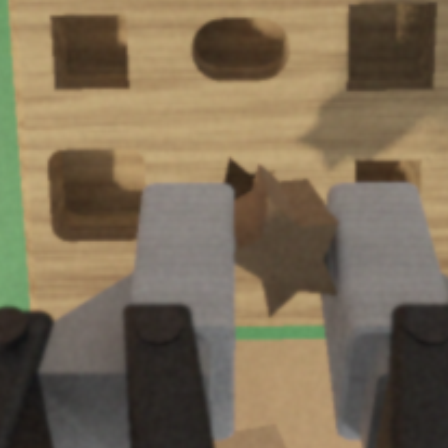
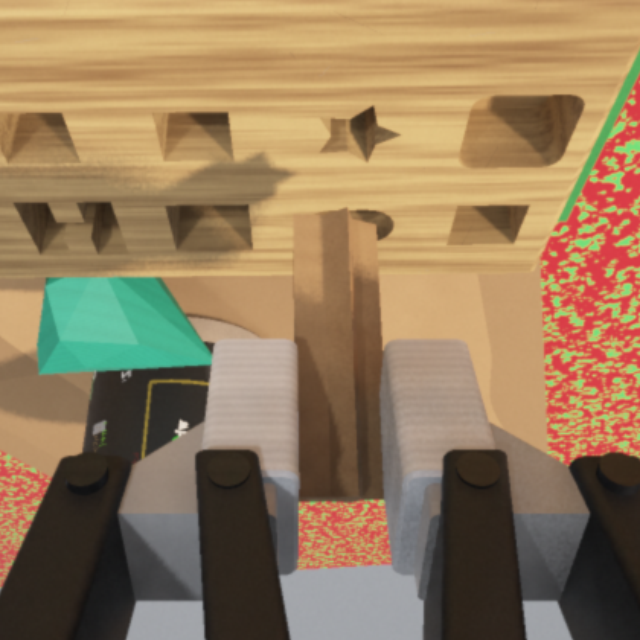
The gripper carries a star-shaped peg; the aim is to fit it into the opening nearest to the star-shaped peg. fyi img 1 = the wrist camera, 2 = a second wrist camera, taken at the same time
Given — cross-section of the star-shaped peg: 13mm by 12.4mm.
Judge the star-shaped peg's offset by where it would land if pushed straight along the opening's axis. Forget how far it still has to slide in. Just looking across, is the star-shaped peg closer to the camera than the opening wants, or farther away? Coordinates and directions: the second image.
farther away
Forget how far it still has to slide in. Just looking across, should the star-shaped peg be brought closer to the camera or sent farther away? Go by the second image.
closer
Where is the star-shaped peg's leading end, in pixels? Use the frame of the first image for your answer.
[271, 204]
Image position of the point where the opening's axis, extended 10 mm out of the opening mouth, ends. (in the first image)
[243, 214]
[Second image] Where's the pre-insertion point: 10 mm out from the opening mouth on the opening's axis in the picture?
[359, 186]
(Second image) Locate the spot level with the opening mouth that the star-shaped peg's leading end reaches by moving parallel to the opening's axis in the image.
[327, 149]
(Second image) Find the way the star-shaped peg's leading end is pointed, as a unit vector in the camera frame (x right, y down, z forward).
[-0.01, -0.93, 0.36]
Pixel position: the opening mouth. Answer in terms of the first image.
[242, 193]
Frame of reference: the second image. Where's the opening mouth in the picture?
[356, 135]
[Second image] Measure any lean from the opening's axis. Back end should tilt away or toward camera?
toward
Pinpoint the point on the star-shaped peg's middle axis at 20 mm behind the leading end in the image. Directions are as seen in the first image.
[279, 227]
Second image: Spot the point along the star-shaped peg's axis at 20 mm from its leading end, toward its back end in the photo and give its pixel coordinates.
[334, 356]
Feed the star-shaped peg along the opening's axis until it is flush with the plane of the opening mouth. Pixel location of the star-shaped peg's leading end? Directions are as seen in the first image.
[267, 175]
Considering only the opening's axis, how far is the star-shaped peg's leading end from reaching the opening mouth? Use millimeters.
14.6 mm
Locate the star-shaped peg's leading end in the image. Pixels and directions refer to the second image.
[330, 225]
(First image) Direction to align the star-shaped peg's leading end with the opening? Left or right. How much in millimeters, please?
4.6 mm left
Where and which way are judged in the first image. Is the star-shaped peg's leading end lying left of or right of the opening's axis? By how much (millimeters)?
4.6 mm right
